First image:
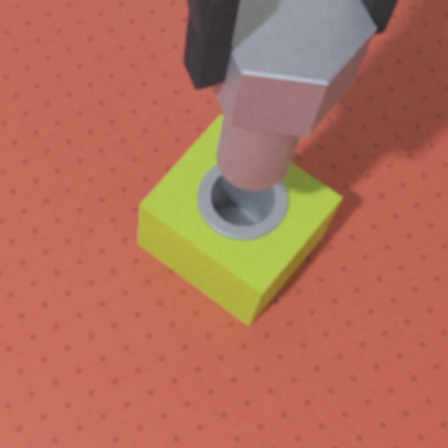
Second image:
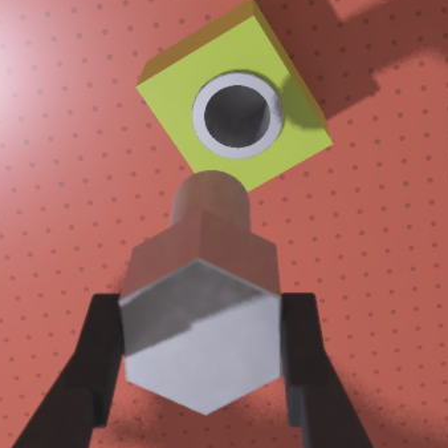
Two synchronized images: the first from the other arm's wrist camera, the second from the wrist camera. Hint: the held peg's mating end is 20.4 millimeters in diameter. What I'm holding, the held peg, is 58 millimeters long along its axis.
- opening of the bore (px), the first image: [242, 196]
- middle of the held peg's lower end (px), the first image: [253, 157]
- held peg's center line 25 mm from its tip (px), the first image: [267, 105]
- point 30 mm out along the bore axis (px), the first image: [256, 148]
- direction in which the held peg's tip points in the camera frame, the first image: [0.02, 0.30, 0.95]
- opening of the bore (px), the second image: [237, 116]
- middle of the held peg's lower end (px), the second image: [211, 205]
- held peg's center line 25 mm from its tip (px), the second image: [208, 253]
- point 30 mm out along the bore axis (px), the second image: [237, 153]
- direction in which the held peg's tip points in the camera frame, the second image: [0.00, -0.31, 0.95]
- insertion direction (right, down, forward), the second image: [0.00, -0.31, 0.95]
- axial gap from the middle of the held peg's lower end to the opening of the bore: 44.0 mm
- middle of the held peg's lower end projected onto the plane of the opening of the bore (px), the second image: [216, 143]
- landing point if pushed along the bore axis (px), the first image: [233, 227]
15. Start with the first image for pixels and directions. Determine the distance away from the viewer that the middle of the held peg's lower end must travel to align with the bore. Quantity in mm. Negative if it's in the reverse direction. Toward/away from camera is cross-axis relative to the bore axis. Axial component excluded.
11.4
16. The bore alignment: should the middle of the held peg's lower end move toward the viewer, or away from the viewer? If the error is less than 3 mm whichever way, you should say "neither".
away
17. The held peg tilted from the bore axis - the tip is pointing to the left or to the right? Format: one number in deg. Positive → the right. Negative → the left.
0
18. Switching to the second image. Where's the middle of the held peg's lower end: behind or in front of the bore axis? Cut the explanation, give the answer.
behind
